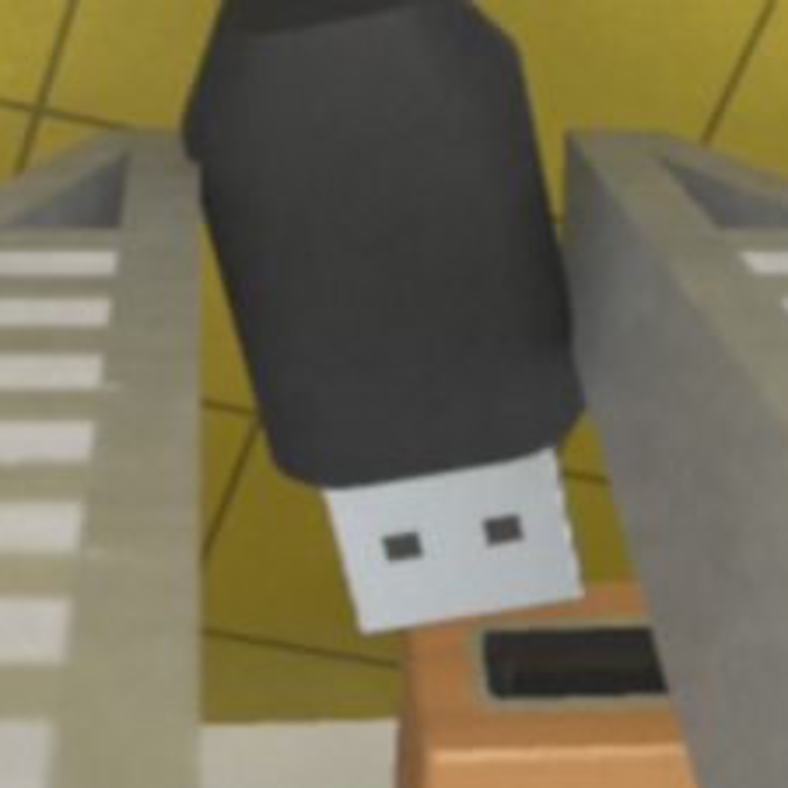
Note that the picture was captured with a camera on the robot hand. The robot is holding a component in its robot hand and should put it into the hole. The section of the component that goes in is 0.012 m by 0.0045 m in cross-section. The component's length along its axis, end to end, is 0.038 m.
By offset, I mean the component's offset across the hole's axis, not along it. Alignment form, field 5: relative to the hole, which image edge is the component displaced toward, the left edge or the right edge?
Left edge
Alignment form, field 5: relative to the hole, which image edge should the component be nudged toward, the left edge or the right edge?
Right edge
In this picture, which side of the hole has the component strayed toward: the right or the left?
It has strayed toward the left.
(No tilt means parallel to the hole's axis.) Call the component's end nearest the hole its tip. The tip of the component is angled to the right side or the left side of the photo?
It is angled to the right side.
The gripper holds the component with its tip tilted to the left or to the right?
The tip is tilted to the right.
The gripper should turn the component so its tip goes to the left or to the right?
So the tip goes to the left.
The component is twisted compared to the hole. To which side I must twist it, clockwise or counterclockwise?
Counterclockwise
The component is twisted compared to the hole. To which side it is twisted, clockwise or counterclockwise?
Clockwise
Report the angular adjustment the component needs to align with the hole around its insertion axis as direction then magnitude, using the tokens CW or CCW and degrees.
CCW 2
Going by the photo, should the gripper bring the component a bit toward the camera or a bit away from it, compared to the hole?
A bit away from the camera, 2.5 mm.
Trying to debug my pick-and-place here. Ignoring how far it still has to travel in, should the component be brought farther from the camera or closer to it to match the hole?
Farther
